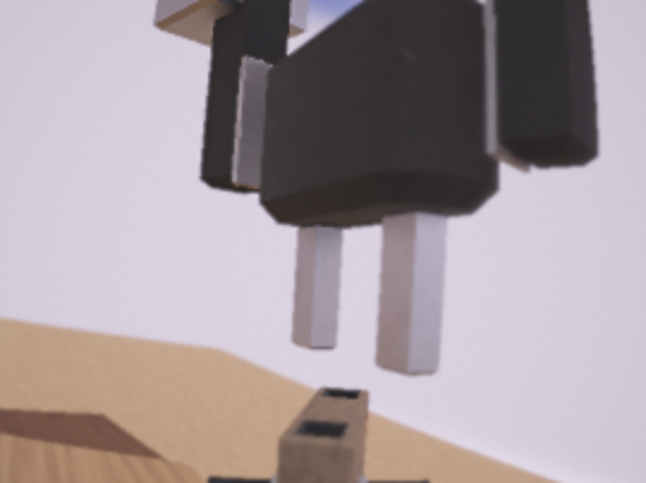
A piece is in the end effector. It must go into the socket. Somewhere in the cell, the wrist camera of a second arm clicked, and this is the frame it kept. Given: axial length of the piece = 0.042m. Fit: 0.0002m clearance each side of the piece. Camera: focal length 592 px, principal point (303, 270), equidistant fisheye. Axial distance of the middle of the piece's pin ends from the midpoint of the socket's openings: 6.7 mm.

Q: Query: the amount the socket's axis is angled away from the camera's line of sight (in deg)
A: 78
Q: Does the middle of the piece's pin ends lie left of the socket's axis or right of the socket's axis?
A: right
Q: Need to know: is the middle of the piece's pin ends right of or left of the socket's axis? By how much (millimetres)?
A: 2.1 mm right
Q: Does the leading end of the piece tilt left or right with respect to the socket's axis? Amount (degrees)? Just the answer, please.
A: 0°
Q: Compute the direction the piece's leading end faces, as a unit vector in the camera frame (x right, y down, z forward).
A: [-0.06, 1.00, -0.02]
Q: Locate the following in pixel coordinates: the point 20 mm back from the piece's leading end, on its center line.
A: (362, 195)
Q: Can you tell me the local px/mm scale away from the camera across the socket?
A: 1.6
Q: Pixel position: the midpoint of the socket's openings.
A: (333, 408)
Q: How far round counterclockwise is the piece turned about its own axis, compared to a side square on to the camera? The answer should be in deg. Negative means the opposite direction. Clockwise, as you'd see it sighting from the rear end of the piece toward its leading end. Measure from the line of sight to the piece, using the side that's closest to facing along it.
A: 31
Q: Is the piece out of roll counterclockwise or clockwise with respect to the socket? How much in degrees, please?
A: 35° counterclockwise
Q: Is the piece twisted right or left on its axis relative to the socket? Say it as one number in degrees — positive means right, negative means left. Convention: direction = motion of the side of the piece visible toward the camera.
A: 35
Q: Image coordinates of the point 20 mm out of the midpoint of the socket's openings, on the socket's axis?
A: (342, 249)
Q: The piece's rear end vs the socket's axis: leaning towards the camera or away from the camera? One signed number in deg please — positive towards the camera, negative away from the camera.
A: 0
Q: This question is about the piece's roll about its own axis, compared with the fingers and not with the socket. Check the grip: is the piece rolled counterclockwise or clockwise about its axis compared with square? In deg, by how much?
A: 20° clockwise
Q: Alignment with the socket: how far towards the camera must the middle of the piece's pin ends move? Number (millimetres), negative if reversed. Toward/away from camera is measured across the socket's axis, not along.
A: -1.3
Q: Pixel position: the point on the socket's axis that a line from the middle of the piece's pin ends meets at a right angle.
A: (336, 356)
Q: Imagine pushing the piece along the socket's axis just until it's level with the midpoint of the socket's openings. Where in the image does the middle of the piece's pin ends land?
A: (349, 411)
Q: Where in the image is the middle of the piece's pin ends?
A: (353, 358)
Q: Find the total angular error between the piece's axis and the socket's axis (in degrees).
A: 0
